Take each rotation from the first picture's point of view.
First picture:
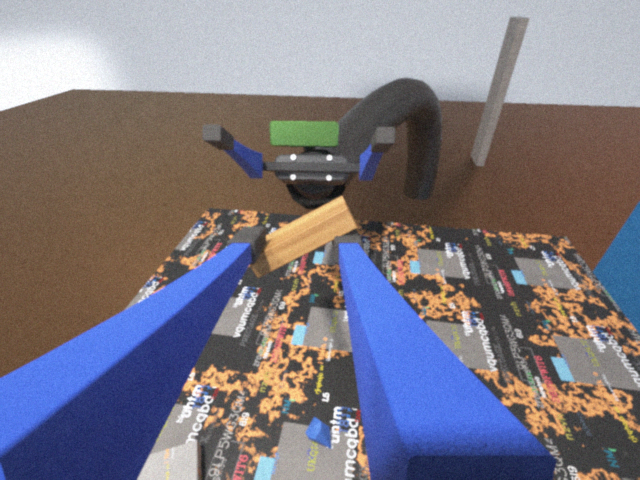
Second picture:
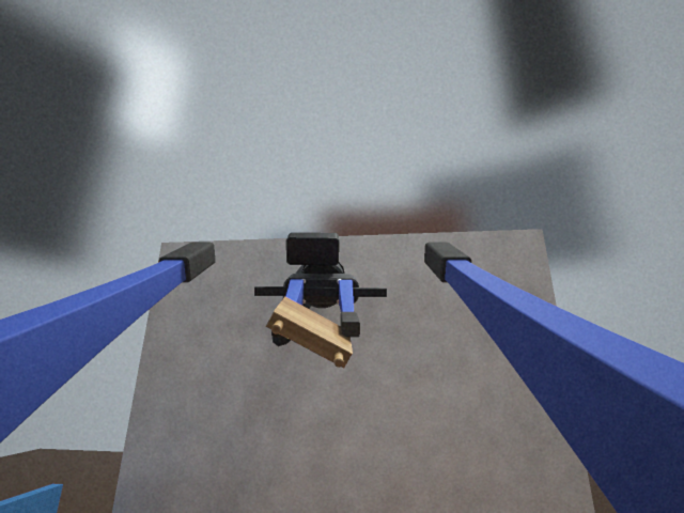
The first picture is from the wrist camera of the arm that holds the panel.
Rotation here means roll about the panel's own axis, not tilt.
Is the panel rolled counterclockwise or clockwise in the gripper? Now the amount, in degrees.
28° counterclockwise
